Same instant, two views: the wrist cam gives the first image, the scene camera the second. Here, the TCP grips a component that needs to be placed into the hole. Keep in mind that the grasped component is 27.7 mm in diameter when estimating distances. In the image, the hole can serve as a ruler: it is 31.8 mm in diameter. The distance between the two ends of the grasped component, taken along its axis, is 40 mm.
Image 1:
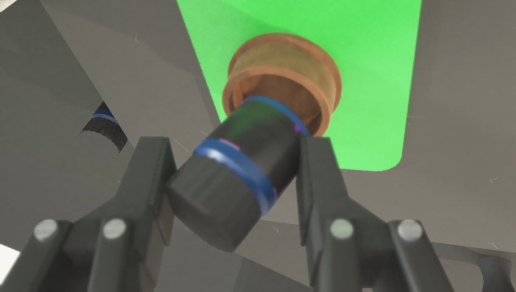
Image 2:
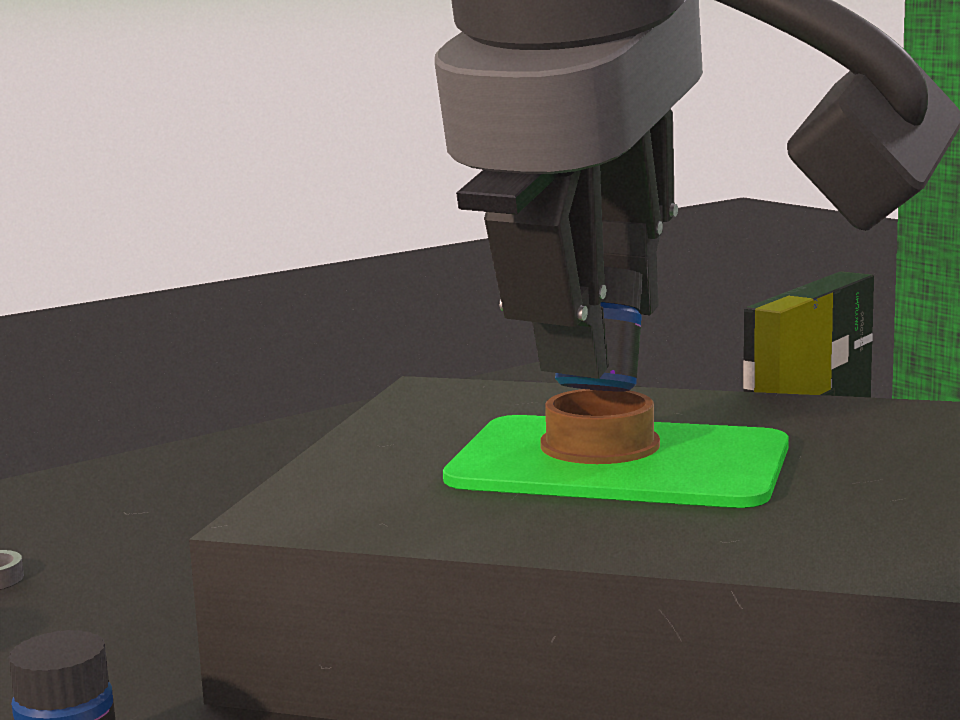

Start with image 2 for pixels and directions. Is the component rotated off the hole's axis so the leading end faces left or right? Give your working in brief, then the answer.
Leading end at (595, 387)
30 mm back along its center line: (602, 300)
If it were straight, that would be at (593, 301)
The difference has a component of 8.7 px right
At about 2.95 px/mm, that's 8.7 / 2.95 = 2.9 mm
Its back end leans asin(2.9 / 30) = 6° that way, so its leading end points left
=> left
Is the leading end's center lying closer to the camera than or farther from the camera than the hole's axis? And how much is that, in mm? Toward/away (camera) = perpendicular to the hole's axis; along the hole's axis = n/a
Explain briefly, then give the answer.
Image 2: leading end at (595, 387), hole at (599, 402)
Image 1: leading end at (278, 127), hole at (274, 112)
Let g be the gap along the axis, d the offset away from image 2's camera, and s the offset to the right in image 2
s ≈ -1.4 mm
In image 2 it looks 5.1 mm out along the axis: 0.96 g + 0.28 d = 5.1
In image 1 it looks 2.6 mm across the axis (right is positive): -0.81 d - 0.59 s = 2.6
Solving: g = 6.0 mm, d = -2.2 mm
=> 2.2 mm closer
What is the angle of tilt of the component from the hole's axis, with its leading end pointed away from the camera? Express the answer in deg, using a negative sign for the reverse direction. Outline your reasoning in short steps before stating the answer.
If it were straight, the component would be seen about 74° from end-on
It's seen about 94° from end-on
Its back end leans 94 - 74 = 20° farther from the camera, so its leading end points closer to the camera
=> -20
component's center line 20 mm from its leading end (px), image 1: (240, 170)
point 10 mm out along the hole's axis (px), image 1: (267, 134)
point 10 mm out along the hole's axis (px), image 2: (598, 374)
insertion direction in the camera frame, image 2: [0.04, 0.97, 0.25]
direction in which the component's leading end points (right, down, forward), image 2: [-0.09, 0.99, -0.09]
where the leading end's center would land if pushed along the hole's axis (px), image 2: (595, 404)
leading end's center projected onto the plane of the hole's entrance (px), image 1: (282, 114)
